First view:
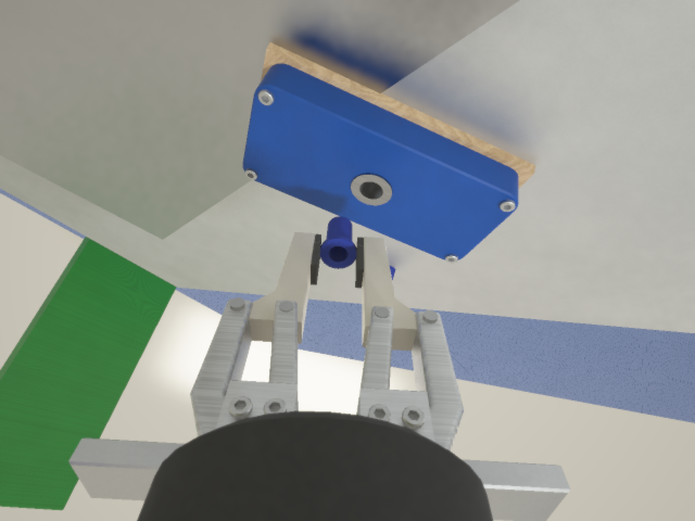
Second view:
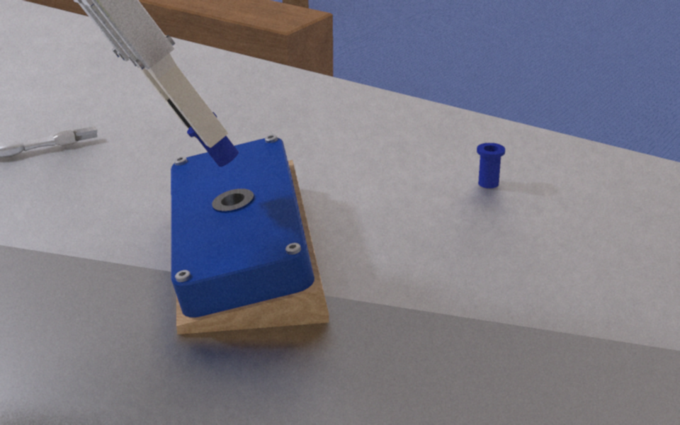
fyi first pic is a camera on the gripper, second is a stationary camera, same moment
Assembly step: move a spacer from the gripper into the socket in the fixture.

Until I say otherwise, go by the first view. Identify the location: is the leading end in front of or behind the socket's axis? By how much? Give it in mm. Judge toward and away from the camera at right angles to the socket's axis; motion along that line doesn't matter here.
Behind, 2.7 mm
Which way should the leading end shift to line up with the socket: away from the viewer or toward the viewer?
Toward
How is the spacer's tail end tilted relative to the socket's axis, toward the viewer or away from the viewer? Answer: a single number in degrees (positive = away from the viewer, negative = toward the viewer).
-21
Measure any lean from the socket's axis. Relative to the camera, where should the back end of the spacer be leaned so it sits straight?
Away from the camera
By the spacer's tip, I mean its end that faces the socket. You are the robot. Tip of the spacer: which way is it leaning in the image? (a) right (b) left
b
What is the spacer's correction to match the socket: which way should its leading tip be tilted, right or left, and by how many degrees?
Right, 8 degrees
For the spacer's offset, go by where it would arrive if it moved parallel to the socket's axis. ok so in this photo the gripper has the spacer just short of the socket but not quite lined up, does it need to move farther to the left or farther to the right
farther to the right
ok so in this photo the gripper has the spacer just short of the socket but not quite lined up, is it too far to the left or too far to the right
too far to the left
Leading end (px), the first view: (340,227)
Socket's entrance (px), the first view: (371,190)
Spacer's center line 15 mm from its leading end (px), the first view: (338,246)
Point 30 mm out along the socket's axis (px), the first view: (356,239)
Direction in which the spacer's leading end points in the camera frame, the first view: [0.02, -0.59, 0.81]
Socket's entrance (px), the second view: (232,199)
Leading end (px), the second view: (228,158)
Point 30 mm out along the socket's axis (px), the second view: (216,141)
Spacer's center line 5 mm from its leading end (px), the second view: (221,150)
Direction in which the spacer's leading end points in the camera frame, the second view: [0.55, 0.74, 0.38]
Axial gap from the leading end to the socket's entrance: 24.1 mm
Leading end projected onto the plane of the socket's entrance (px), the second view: (241,205)
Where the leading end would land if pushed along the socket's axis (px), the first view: (352,188)
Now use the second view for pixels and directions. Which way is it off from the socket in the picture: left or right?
Right
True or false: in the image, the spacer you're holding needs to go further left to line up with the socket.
True
